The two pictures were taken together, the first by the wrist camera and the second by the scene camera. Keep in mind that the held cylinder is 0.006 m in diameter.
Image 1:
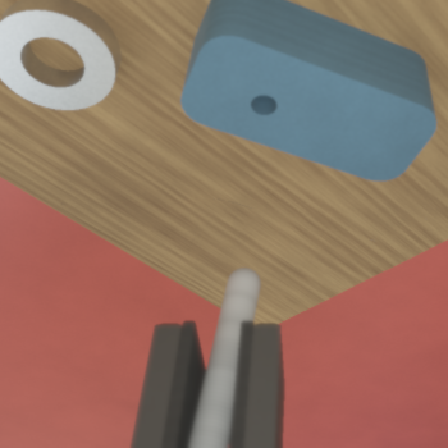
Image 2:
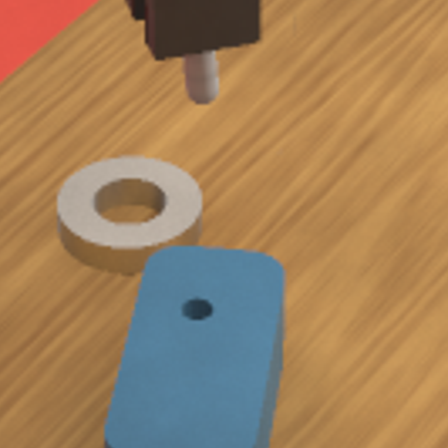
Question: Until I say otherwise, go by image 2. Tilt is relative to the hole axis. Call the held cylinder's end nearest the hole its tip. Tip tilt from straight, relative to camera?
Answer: 5° toward the camera.
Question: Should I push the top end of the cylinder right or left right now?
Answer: Right
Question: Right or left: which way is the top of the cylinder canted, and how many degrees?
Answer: Left, 5 degrees
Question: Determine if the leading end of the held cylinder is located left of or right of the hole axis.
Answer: right
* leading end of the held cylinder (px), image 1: [247, 270]
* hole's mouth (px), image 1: [263, 105]
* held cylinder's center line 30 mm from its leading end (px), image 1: [211, 434]
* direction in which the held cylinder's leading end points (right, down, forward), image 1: [0.11, -0.71, 0.69]
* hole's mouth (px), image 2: [197, 309]
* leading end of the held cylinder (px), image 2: [203, 102]
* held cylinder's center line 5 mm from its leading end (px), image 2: [201, 78]
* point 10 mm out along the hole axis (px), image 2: [196, 269]
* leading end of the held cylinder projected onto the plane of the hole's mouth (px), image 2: [204, 307]
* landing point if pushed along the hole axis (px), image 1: [263, 100]
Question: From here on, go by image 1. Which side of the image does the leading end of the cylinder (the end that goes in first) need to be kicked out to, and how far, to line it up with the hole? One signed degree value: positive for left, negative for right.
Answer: 6°
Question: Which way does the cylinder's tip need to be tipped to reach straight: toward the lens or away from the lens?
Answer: Away from the lens, by 4°.
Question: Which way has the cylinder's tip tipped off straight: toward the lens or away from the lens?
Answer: Toward the lens, by 4°.
